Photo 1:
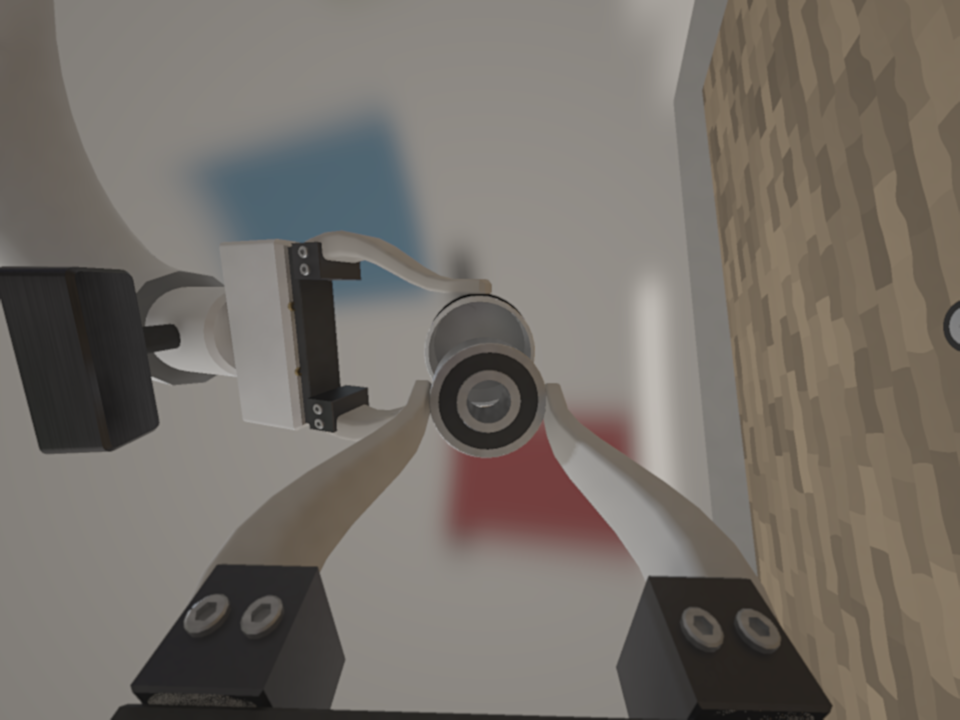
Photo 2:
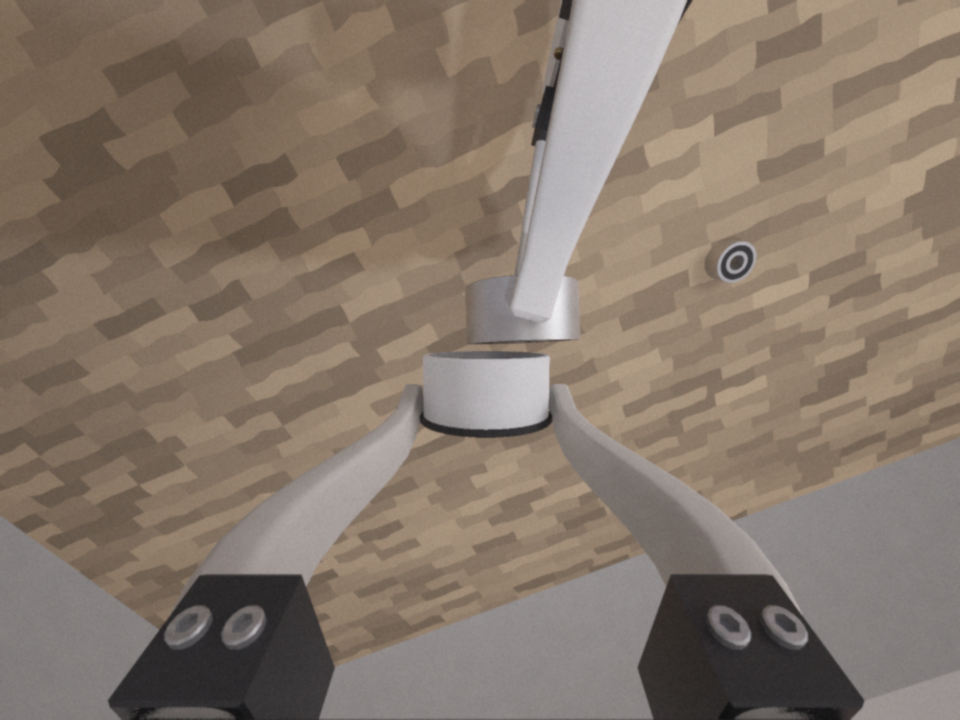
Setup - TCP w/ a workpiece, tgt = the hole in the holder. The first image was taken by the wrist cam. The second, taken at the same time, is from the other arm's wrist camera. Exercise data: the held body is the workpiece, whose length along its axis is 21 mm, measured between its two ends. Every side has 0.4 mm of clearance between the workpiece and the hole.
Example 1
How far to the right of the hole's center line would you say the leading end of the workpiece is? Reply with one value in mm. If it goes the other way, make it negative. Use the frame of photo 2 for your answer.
13
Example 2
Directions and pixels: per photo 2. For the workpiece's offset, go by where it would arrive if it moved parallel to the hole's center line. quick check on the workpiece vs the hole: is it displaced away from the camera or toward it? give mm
away from the camera, 2 mm
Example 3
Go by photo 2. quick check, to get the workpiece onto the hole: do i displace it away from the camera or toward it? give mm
toward the camera, 2 mm
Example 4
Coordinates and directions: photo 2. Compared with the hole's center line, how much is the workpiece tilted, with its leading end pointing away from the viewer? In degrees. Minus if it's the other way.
-4
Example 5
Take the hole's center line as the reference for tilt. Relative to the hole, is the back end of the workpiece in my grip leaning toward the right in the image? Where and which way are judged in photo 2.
No
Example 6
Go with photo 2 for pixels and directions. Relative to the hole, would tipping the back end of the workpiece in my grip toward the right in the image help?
Yes
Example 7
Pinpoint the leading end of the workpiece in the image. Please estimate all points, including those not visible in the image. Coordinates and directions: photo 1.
[483, 388]
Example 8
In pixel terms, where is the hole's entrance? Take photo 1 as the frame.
[479, 353]
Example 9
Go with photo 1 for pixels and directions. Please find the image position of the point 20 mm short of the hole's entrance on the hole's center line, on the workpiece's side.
[480, 363]
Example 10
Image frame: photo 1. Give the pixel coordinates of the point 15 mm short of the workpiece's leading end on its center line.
[487, 397]
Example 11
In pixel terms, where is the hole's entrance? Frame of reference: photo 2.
[486, 354]
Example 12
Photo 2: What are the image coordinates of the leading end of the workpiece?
[522, 342]
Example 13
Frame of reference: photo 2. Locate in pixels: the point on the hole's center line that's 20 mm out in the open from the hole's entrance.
[486, 299]
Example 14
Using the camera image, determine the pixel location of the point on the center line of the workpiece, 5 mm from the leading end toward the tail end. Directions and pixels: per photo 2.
[522, 328]
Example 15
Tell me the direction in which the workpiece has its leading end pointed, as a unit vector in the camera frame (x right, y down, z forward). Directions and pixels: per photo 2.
[0.04, 1.00, 0.02]
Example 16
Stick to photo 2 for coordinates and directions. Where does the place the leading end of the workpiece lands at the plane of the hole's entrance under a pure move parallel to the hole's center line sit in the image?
[522, 354]
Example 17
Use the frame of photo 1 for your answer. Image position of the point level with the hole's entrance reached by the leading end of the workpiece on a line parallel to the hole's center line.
[483, 385]
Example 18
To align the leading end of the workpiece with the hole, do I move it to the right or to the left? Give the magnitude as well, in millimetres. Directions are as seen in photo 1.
2 mm left
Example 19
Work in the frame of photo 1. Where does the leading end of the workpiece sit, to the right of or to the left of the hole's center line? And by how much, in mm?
2 mm right
